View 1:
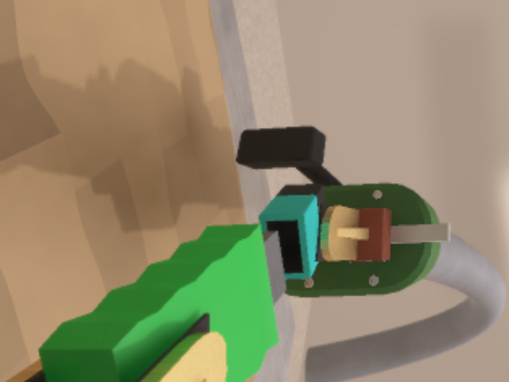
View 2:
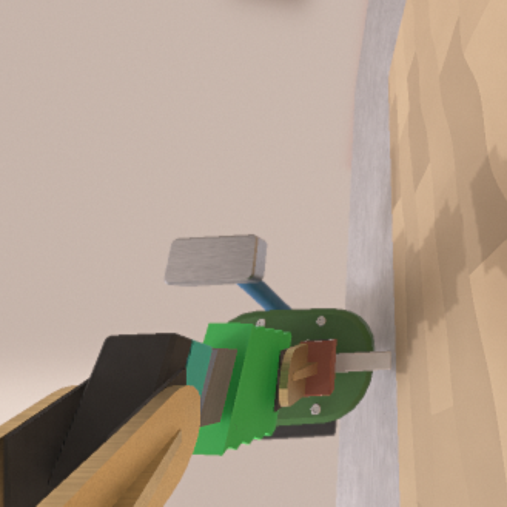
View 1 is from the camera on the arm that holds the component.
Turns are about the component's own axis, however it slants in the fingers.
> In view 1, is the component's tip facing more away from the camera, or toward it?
Away
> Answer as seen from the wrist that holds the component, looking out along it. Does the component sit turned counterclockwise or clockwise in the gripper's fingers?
Counterclockwise
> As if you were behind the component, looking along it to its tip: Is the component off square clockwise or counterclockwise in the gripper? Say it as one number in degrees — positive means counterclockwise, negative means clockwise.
4.1
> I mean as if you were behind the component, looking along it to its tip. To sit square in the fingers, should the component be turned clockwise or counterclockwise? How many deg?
Clockwise, 4.1°
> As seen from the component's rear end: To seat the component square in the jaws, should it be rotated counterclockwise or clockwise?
Clockwise
